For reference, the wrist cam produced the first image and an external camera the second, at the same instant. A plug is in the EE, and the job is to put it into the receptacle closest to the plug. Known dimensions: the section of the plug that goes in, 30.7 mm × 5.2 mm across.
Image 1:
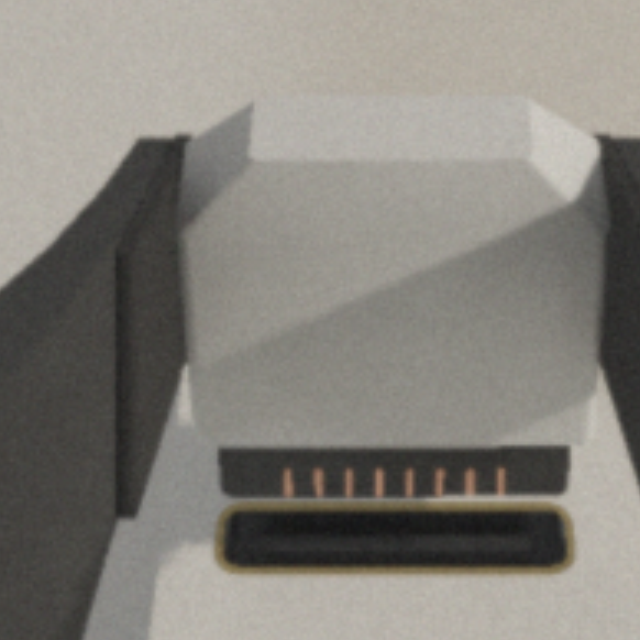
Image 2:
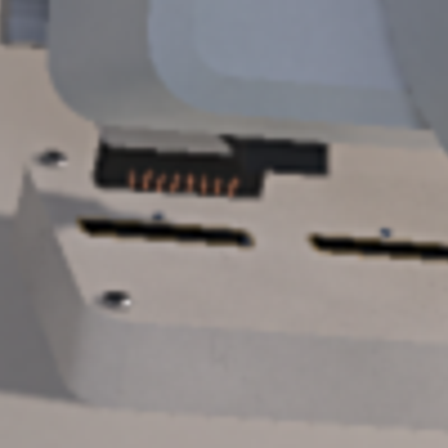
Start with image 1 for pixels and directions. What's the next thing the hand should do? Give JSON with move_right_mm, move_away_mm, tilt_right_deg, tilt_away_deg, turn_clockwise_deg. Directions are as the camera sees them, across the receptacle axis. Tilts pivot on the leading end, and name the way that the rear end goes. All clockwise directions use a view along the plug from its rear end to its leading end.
{"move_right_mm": 0.0, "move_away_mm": 0.1, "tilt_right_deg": 0, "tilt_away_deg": 0, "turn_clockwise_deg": 0}
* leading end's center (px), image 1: (394, 473)
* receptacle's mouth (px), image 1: (394, 537)
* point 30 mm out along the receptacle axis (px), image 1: (395, 305)
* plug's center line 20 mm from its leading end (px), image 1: (393, 315)
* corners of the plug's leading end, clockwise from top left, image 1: (224, 449), (565, 447), (570, 498), (219, 500)
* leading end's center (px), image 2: (176, 188)
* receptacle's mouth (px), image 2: (166, 232)
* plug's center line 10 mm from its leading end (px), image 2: (186, 138)
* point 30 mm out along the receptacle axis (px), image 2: (199, 83)
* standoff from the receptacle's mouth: 9.1 mm
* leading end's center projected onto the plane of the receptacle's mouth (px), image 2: (166, 232)
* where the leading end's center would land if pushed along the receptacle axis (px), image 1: (394, 539)
